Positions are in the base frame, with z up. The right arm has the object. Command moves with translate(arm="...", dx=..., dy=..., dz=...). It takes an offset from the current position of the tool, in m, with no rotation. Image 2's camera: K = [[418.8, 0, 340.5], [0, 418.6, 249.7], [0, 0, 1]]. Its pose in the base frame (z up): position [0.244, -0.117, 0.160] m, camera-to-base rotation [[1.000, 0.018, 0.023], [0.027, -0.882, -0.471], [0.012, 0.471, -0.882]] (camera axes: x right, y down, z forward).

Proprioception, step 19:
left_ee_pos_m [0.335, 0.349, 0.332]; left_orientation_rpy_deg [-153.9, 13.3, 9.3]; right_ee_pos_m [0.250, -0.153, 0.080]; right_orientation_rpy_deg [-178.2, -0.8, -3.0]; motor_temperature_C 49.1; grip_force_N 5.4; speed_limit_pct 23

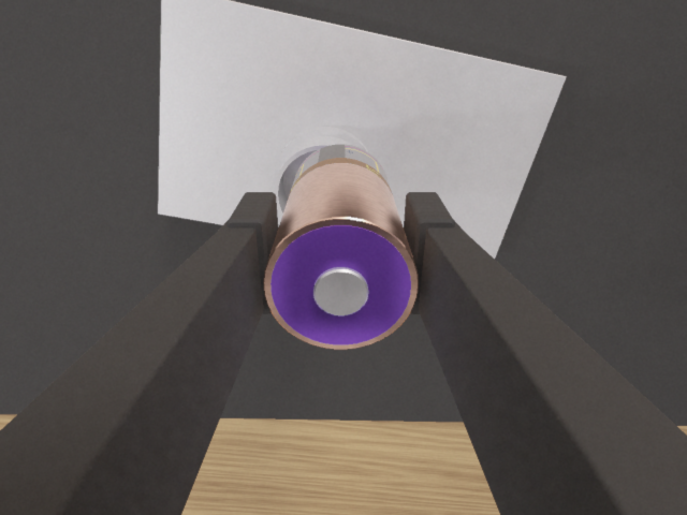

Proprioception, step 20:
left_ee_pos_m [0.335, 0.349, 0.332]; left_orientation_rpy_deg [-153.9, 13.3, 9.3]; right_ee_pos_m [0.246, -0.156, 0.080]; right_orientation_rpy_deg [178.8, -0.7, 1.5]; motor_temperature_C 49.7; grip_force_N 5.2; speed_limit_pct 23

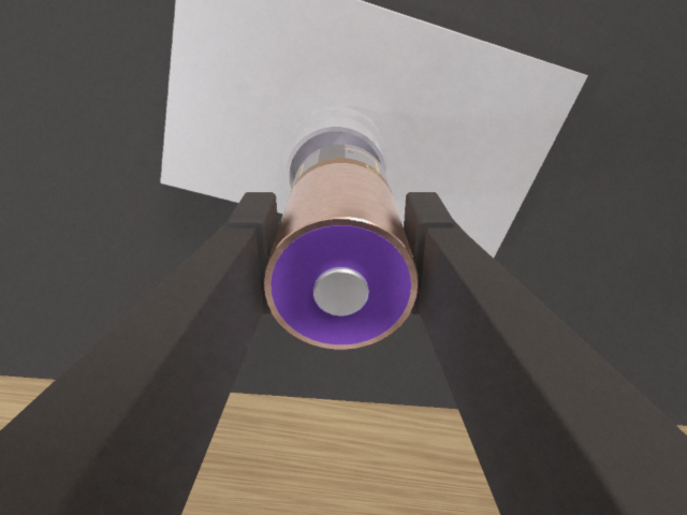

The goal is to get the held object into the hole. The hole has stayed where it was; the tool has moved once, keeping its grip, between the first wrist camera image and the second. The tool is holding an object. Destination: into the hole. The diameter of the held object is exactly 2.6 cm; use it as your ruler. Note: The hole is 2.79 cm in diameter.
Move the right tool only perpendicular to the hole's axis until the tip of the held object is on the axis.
translate(arm="right", dx=-0.001, dy=0.000, dz=0.000)
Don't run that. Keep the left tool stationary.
translate(arm="left", dx=0.000, dy=0.000, dz=0.000)
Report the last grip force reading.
5.2 N
